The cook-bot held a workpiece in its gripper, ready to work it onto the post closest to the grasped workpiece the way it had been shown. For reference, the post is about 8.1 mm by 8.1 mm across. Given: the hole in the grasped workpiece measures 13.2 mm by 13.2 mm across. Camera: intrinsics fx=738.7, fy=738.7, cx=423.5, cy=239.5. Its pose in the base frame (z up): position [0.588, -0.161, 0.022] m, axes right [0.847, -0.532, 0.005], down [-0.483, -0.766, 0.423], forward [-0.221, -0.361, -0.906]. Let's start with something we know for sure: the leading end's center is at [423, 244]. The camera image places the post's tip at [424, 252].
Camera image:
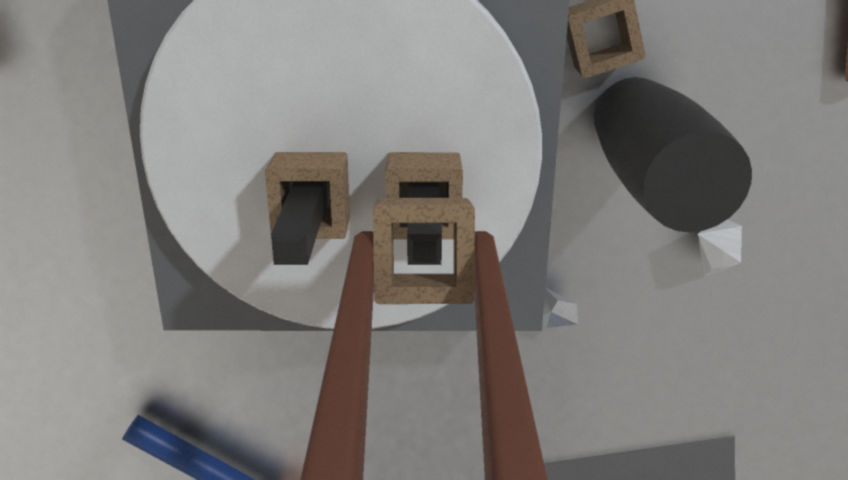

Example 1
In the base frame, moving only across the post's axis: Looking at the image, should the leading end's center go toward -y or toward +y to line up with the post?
-y

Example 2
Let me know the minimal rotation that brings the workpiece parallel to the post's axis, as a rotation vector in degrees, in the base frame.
[14, -9, 0]

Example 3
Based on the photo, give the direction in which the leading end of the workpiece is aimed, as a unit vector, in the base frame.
[-0.15, -0.23, -0.96]

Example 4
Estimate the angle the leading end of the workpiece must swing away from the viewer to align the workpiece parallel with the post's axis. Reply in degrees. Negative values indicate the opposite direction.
-16.1

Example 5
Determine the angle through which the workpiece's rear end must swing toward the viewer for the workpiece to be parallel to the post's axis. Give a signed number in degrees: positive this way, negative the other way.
-16.1

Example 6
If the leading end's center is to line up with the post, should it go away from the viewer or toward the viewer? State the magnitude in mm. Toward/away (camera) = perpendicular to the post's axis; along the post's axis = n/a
5.1 mm away

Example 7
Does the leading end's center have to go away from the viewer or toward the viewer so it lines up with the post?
away

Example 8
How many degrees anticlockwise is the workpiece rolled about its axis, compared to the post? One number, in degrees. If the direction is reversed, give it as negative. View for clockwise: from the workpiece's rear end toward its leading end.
0.2
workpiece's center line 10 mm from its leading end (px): [424, 251]
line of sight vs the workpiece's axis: 9.2 deg
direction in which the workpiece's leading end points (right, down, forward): [-0.01, -0.16, 0.99]
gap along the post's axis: 6.4 mm
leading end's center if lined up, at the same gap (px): [424, 264]
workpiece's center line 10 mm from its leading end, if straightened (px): [423, 264]
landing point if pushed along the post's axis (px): [423, 232]
